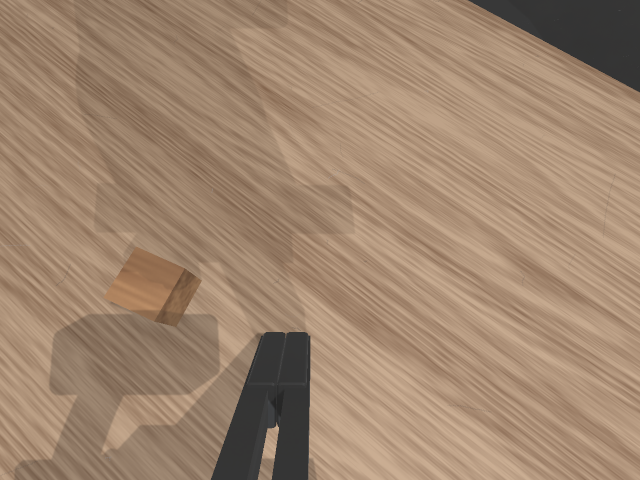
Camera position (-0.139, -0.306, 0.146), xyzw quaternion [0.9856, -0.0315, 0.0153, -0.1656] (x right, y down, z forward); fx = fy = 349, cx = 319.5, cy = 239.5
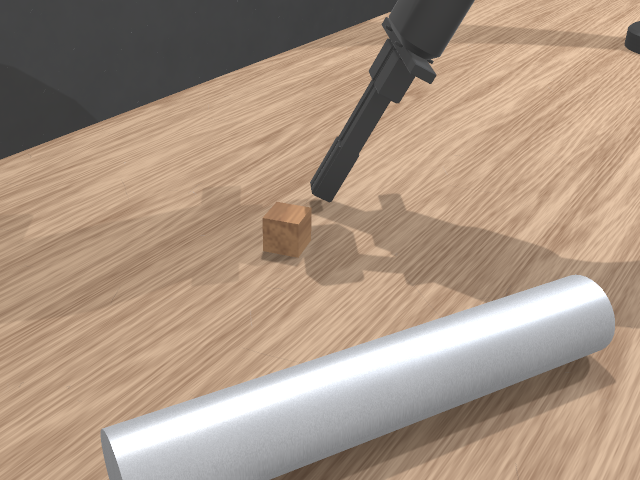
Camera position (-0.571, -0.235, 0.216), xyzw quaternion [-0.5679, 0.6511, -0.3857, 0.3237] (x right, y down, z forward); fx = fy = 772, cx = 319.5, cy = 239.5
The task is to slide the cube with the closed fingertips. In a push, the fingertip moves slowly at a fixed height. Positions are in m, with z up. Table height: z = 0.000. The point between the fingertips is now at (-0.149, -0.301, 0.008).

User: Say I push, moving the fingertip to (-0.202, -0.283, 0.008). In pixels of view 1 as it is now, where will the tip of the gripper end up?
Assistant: (146, 310)

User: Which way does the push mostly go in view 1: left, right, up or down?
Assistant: left

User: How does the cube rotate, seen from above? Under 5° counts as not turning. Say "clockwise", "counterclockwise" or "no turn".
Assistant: clockwise
